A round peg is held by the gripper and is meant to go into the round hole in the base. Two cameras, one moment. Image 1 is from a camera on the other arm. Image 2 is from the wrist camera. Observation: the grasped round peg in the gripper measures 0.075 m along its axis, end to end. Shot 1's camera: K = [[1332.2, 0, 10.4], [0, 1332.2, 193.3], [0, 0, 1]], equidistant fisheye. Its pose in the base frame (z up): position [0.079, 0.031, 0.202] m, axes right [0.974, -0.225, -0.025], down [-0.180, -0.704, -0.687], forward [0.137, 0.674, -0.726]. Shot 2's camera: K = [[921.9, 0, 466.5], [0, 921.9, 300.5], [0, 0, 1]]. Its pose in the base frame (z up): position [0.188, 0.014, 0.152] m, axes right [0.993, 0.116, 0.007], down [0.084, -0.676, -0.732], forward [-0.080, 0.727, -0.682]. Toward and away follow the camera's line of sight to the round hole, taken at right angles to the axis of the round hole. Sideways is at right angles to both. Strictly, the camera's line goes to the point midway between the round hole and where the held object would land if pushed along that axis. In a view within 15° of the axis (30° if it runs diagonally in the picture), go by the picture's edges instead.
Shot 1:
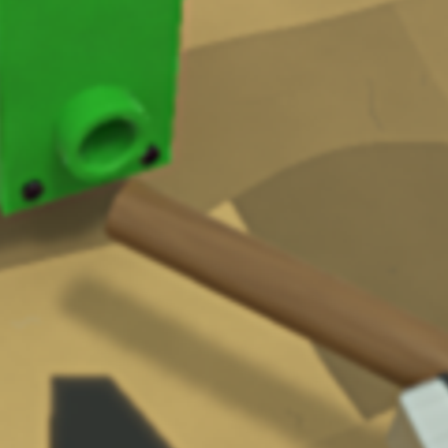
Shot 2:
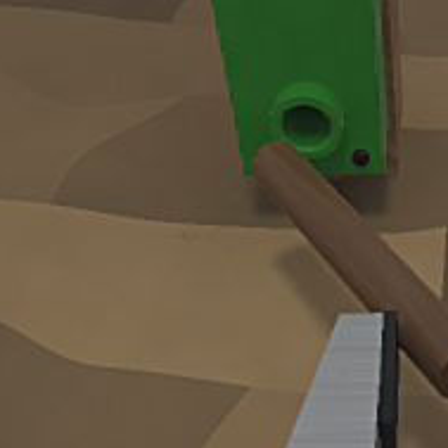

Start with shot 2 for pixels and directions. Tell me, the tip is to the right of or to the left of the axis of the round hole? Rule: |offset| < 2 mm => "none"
left
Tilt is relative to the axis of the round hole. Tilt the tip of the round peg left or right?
Right
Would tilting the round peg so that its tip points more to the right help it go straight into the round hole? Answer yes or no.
yes
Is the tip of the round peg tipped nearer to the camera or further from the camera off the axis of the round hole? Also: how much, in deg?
further, 10.7 degrees
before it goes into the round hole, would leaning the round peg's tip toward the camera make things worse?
no
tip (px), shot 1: [123, 209]
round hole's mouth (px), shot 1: [110, 145]
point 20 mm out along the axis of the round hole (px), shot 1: [159, 222]
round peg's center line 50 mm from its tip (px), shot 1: [389, 342]
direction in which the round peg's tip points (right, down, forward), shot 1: [-0.80, -0.41, 0.44]
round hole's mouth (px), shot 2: [306, 128]
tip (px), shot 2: [275, 163]
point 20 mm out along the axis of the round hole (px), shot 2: [297, 179]
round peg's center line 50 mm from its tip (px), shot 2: [390, 290]
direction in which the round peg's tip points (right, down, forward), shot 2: [-0.55, -0.56, 0.62]
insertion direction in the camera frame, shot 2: [-0.03, -0.68, 0.73]
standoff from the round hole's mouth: 16.2 mm
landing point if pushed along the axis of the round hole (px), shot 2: [283, 123]
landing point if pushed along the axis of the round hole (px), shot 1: [84, 147]
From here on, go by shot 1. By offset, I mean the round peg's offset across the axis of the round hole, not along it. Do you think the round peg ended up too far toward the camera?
Yes
